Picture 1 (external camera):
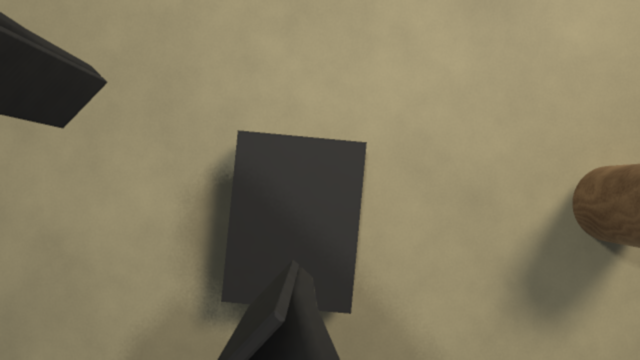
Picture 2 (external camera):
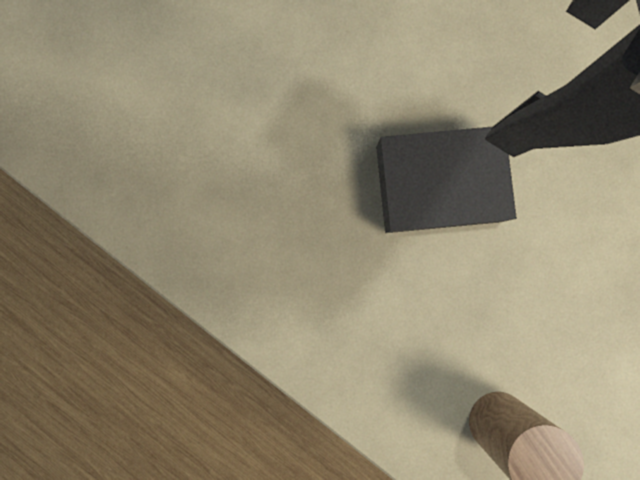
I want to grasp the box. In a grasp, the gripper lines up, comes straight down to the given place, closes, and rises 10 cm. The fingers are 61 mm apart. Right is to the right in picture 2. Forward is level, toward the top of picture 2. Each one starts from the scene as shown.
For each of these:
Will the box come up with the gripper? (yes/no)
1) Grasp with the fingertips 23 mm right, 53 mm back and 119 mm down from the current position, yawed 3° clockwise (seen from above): no
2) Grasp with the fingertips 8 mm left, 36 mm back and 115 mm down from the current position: no
